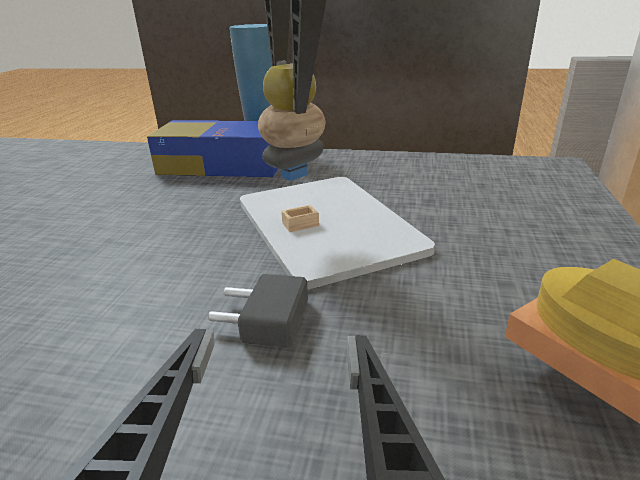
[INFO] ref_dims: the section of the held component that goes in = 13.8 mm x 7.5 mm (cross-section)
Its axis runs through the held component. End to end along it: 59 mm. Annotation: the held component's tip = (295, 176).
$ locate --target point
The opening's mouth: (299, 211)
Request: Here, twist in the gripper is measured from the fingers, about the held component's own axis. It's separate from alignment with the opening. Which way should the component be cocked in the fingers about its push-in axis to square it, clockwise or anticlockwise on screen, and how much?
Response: clockwise, 20°
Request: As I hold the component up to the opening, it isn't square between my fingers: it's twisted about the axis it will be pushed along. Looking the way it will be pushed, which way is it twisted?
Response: Counterclockwise
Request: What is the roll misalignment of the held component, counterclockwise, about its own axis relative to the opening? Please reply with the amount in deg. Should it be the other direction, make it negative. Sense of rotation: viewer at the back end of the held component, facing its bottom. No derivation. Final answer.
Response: 20
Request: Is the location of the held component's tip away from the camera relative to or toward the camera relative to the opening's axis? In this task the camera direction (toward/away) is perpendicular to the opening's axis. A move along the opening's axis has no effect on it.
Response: Toward
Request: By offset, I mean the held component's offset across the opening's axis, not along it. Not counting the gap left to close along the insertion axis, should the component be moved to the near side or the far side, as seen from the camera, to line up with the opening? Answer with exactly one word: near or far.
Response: far
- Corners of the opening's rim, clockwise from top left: (286, 210), (308, 206), (313, 211), (290, 216)
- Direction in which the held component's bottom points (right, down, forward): [0.03, 0.87, 0.49]
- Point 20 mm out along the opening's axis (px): (298, 181)
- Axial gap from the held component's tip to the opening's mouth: 27.1 mm
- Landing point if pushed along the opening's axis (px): (297, 218)
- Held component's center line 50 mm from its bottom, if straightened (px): (289, 85)
